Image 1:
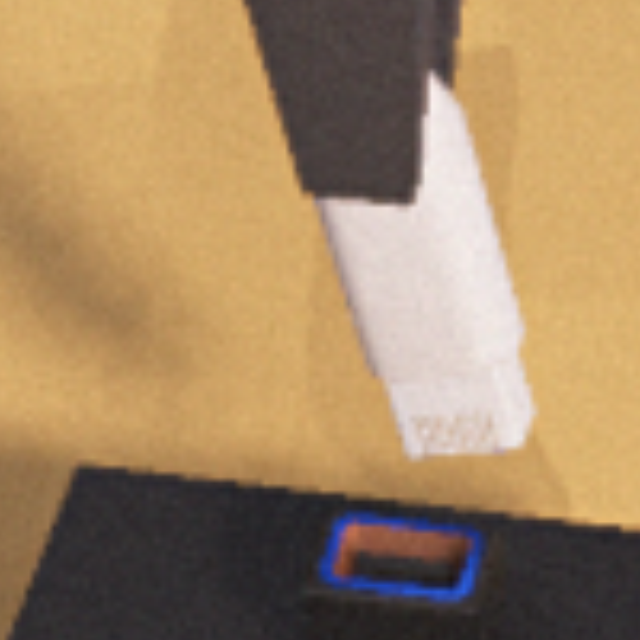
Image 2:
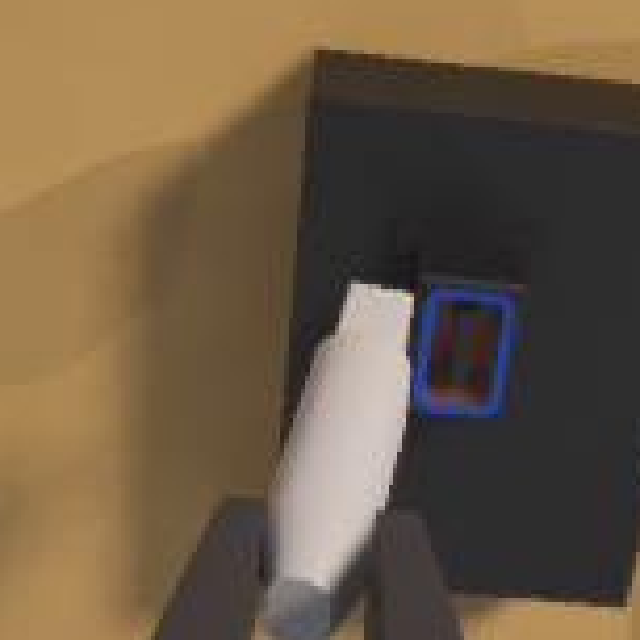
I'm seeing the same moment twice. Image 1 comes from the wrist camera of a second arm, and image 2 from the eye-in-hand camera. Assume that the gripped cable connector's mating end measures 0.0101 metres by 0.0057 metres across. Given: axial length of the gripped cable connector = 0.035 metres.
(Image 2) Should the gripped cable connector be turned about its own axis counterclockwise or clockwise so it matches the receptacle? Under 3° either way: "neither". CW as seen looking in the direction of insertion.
neither
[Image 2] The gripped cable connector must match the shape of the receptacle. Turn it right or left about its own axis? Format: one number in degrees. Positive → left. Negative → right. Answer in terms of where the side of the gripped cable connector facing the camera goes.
0
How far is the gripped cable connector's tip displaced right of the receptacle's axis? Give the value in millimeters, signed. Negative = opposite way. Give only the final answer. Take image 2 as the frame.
-7.8
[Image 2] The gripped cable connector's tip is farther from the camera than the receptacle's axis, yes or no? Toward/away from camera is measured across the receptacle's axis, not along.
no
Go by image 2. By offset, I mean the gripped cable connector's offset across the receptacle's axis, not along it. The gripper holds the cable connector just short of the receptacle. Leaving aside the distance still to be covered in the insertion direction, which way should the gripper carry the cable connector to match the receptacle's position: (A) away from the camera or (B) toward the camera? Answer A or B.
A
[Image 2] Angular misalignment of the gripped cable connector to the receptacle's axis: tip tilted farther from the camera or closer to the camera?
closer
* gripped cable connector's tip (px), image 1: (471, 435)
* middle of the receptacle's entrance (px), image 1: (402, 556)
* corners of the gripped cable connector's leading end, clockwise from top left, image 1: (422, 421), (536, 410), (521, 449), (405, 459)
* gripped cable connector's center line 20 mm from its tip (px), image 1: (407, 224)
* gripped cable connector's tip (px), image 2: (377, 331)
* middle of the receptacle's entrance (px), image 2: (463, 353)
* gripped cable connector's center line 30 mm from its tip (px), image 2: (309, 571)
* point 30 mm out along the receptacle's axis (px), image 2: (480, 519)
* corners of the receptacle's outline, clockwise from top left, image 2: (436, 297), (505, 304), (489, 408), (422, 401)
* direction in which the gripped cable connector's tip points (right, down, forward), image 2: [0.16, -0.71, 0.69]
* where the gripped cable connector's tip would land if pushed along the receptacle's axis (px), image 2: (377, 302)
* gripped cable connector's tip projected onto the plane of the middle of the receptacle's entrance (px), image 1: (474, 490)
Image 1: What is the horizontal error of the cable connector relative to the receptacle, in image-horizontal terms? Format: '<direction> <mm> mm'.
right 6.4 mm
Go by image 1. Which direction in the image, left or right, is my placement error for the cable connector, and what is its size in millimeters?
Right, 6.4 mm
